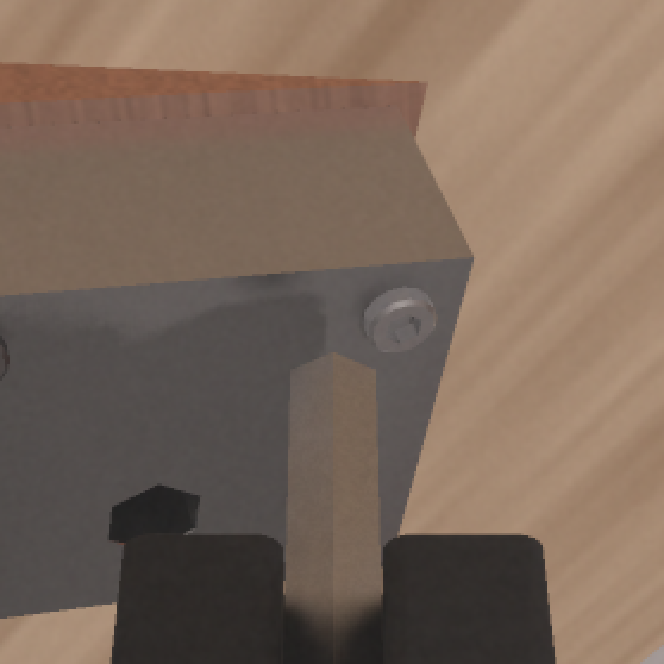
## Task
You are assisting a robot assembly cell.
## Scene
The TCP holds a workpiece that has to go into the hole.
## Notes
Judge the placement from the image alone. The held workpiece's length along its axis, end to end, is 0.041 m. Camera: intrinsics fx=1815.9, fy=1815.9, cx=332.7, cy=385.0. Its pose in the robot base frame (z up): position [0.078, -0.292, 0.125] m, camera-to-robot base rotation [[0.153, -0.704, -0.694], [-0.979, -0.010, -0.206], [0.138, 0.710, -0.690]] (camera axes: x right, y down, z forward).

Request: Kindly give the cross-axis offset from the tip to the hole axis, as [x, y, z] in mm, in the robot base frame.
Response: [-21.9, 10.3, 1.6]
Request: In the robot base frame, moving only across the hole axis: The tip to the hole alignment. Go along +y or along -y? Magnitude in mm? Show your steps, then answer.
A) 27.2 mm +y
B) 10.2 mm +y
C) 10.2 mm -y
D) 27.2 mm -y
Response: Move right ≈ -17.1 mm, along [0.33, -0.93, -0.14]
Move to the far side ≈ 17.3 mm, along [-0.94, -0.33, -0.05]
y: -17.1 × -0.93 + 17.3 × -0.33 = 10.2 mm
Answer: B
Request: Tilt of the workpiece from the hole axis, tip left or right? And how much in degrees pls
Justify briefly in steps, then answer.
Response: Tip at x=333, y=385
20 mm back along its center line: x=333, y=588
If it were straight, that would be at x=415, y=589
The difference has a component of 78.2 px left
At about 14.56 px/mm, that's 78.2 / 14.56 = 5.4 mm
Its rear end leans asin(5.4 / 20) = 16° that way, so its tip points right
Answer: right, 16 deg
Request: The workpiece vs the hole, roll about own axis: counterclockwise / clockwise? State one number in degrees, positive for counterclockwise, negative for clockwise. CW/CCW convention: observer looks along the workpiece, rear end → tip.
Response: 9
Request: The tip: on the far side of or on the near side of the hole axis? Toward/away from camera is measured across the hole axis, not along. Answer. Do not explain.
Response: near side
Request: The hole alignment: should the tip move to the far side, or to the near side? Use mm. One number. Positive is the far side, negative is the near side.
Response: 17.3
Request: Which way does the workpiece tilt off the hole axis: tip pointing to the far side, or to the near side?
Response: far side
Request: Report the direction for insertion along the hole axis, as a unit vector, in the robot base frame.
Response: [0.00, 0.15, -0.99]
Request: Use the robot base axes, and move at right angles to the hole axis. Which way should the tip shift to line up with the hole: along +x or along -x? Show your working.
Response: Move right ≈ -17.1 mm, along [0.33, -0.93, -0.14]
Move to the far side ≈ 17.3 mm, along [-0.94, -0.33, -0.05]
x: -17.1 × 0.33 + 17.3 × -0.94 = -21.9 mm
Answer: -x
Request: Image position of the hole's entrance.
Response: x=154, y=518
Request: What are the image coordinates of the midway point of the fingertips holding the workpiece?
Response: x=333, y=605
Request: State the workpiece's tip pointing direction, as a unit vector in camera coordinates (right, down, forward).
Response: [0.00, -0.69, 0.72]
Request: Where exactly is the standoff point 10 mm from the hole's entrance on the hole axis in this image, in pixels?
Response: x=181, y=610
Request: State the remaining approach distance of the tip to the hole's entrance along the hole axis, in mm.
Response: 7.2 mm
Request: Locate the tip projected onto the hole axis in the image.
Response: x=173, y=584
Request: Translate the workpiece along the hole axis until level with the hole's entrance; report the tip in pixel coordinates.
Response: x=307, y=321
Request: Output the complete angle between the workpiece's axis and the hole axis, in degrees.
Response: 17 deg
